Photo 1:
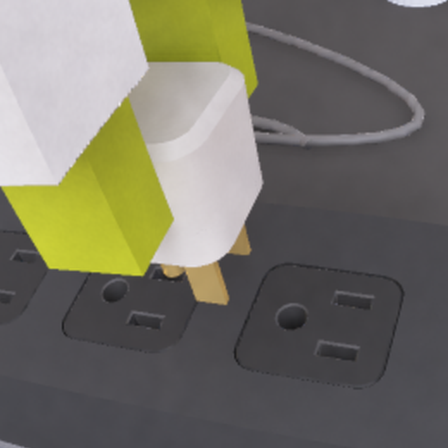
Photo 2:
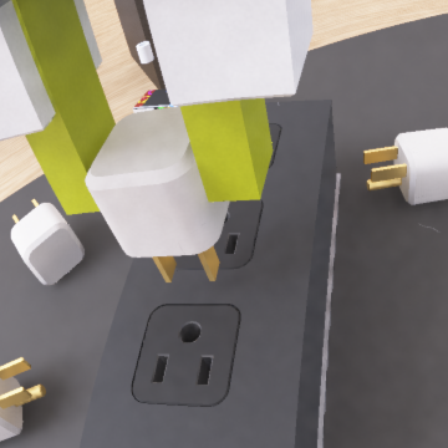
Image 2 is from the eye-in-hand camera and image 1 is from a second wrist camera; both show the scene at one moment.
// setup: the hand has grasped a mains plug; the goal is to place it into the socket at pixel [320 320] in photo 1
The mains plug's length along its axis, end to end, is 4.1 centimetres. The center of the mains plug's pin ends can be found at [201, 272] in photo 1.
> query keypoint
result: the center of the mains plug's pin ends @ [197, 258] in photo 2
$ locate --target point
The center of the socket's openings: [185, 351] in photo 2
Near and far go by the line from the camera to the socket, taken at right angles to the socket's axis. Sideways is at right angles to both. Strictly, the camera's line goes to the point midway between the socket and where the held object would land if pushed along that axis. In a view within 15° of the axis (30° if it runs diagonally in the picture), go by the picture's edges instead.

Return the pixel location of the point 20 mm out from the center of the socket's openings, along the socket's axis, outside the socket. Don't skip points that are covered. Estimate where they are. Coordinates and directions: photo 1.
[308, 250]
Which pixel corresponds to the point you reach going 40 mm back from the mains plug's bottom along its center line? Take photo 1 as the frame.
[148, 104]
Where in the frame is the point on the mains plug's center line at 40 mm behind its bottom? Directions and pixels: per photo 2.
[148, 142]
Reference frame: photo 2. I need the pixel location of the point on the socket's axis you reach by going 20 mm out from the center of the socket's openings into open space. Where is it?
[157, 309]
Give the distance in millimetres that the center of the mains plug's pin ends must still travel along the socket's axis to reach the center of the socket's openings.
8.7 mm
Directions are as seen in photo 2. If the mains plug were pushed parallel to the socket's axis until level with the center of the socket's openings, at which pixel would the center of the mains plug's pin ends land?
[205, 277]
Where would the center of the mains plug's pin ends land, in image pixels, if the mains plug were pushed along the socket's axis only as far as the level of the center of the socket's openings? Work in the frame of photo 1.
[211, 300]
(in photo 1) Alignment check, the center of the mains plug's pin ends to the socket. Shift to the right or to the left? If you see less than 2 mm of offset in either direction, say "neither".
right
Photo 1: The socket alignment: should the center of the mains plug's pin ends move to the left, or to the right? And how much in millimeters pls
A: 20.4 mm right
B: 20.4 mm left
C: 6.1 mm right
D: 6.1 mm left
A
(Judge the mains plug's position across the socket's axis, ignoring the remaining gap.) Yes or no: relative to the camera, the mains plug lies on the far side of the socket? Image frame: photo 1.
Yes
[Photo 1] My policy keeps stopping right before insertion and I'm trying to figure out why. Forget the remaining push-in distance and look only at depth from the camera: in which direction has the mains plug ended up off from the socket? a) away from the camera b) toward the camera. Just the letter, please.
a
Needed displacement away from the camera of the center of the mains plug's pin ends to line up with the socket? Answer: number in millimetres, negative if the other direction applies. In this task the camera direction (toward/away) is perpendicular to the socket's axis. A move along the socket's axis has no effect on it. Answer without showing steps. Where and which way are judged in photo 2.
-18.9
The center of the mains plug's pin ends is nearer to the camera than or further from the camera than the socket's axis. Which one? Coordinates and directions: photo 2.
further
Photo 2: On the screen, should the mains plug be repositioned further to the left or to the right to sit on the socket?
It should be repositioned further to the left.
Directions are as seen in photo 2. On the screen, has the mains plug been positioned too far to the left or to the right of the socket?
It has been positioned too far to the right.
